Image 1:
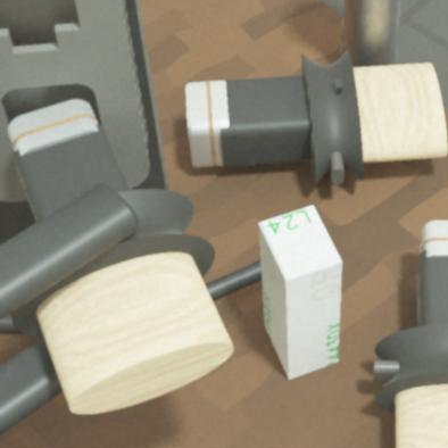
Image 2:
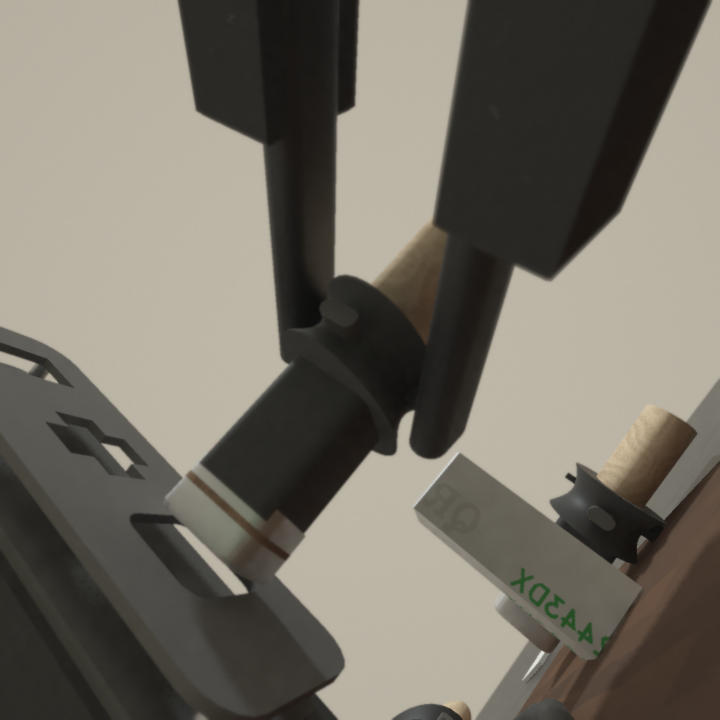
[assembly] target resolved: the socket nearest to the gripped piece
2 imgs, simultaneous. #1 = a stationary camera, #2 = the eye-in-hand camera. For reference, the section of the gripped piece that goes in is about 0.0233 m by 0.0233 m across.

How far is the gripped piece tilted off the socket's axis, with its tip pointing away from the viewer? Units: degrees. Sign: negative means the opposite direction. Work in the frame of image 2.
-15.4

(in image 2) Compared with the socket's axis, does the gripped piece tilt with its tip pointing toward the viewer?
yes

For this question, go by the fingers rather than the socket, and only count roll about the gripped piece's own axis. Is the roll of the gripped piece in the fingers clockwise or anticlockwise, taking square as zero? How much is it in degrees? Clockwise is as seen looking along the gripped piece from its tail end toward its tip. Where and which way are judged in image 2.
0.0°

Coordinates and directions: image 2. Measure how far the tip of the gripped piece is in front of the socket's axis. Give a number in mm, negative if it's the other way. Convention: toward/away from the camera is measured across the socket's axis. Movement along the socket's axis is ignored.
1.7

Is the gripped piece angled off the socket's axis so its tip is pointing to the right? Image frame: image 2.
no

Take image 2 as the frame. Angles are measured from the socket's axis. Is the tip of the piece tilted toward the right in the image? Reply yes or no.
no

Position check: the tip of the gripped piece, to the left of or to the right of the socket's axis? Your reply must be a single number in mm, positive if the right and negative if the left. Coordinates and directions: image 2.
2.4

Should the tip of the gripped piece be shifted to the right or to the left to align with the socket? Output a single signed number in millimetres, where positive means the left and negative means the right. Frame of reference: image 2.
2.4
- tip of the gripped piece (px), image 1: [54, 135]
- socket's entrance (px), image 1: [53, 116]
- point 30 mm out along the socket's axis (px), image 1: [54, 201]
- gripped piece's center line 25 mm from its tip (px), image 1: [79, 197]
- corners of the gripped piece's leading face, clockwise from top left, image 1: [6, 120], [84, 95], [98, 149], [24, 173]
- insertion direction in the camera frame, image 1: [-0.15, -0.81, 0.56]
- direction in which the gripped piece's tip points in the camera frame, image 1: [-0.42, -0.72, 0.55]
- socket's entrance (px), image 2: [194, 552]
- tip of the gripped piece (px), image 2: [214, 545]
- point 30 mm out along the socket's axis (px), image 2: [279, 439]
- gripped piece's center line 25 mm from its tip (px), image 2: [293, 454]
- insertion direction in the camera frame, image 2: [-0.60, 0.80, -0.03]
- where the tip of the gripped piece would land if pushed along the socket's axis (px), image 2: [202, 562]
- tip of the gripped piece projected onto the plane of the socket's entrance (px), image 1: [54, 123]

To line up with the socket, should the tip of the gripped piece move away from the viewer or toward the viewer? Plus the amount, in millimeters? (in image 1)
2.9 mm toward
